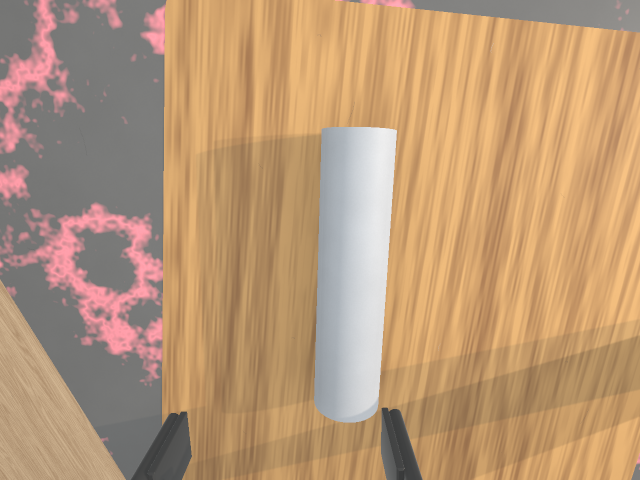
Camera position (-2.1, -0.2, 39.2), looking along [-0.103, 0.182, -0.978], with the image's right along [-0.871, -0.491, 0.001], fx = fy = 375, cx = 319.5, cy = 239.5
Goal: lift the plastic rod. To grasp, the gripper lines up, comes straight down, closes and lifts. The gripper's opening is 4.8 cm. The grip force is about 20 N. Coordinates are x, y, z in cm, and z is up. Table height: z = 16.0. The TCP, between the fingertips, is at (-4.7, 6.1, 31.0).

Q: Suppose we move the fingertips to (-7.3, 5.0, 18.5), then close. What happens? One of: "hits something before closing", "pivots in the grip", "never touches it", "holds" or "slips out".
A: holds

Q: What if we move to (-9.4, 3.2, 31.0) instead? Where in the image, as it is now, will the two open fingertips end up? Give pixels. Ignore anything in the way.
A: (413, 427) and (605, 423)

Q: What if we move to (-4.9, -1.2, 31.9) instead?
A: (347, 190) and (594, 185)

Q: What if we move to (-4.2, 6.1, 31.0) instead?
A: (174, 426) and (366, 422)

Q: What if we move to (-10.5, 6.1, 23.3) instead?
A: (357, 368) and (460, 366)

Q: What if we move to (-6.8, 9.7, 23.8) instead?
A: (250, 401) and (354, 400)

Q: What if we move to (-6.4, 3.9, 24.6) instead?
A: (302, 301) and (418, 298)

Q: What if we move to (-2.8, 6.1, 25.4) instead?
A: (195, 311) and (317, 309)

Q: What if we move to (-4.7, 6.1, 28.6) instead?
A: (216, 377) and (368, 375)
